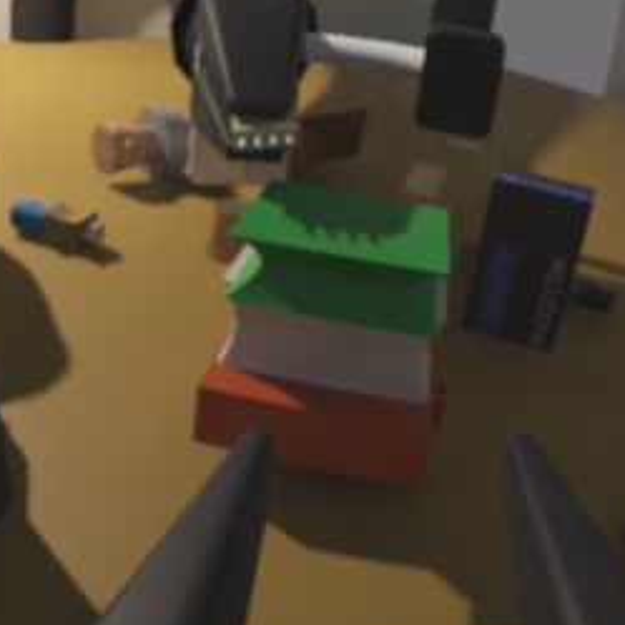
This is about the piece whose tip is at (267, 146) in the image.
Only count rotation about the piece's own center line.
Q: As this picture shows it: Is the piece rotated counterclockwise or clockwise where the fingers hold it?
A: counterclockwise
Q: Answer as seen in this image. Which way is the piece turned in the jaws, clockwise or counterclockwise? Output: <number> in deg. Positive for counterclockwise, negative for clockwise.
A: 8
